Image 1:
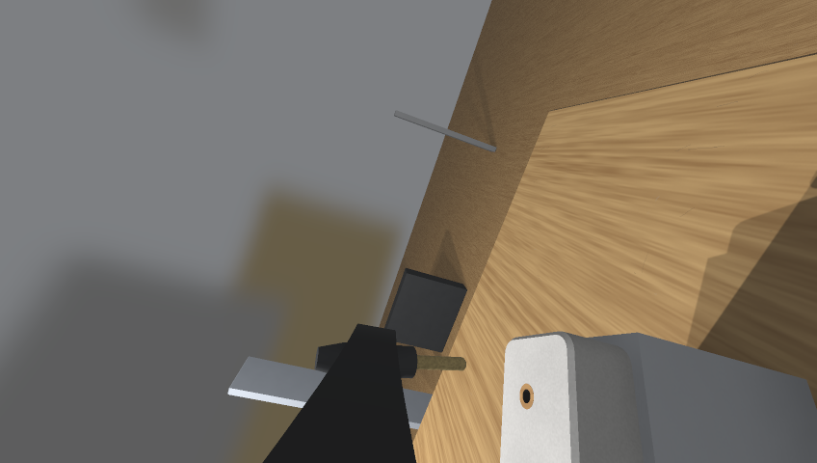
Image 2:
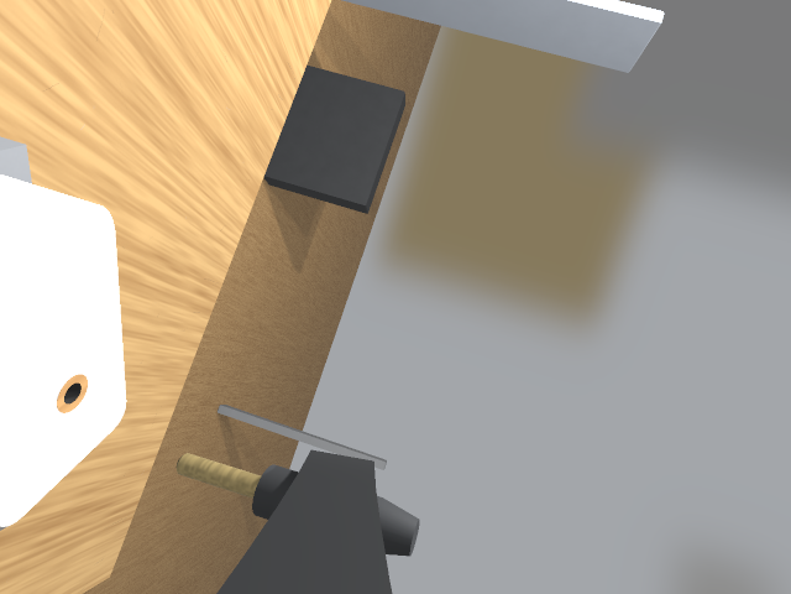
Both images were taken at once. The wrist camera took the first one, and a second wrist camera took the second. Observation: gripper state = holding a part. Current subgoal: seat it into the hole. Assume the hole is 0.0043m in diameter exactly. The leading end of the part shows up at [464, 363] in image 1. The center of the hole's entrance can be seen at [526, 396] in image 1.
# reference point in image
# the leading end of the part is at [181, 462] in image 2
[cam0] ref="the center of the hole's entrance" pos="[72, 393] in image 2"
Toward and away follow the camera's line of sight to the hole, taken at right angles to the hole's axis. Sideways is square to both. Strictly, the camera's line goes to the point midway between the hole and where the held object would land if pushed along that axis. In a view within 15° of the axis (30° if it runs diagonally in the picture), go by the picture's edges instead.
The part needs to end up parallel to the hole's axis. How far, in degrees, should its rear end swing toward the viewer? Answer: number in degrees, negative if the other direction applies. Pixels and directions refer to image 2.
-10
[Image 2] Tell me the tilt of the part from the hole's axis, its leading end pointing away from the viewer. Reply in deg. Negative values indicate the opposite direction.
10
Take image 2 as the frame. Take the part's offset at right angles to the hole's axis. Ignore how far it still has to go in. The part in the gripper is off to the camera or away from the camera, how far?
Away from the camera, 3 mm.
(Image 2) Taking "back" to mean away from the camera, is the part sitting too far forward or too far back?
too far back
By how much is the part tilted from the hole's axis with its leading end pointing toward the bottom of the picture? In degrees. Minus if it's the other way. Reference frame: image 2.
2
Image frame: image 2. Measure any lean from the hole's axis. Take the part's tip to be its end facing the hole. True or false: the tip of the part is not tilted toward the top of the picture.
True
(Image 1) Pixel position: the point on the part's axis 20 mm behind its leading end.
[405, 361]
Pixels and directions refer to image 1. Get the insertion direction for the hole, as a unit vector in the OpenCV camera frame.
[0.94, 0.28, 0.18]
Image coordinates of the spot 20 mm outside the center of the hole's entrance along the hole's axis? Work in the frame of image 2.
[166, 426]
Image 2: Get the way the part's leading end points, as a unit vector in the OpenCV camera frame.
[-0.95, -0.19, 0.25]
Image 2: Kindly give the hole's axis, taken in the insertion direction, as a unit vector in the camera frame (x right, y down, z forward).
[-0.95, -0.29, 0.10]
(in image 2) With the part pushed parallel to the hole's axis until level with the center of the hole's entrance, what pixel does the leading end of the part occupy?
[65, 421]
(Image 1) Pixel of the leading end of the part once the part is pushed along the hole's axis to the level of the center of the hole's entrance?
[531, 379]
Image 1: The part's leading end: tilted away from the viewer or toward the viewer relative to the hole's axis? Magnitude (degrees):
5° away
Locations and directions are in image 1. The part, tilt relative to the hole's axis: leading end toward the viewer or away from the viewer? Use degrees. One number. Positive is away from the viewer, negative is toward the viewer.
5
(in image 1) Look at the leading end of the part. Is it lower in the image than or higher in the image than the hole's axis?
Higher
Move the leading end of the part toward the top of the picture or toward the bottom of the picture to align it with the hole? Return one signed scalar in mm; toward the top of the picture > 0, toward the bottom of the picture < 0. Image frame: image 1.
-5
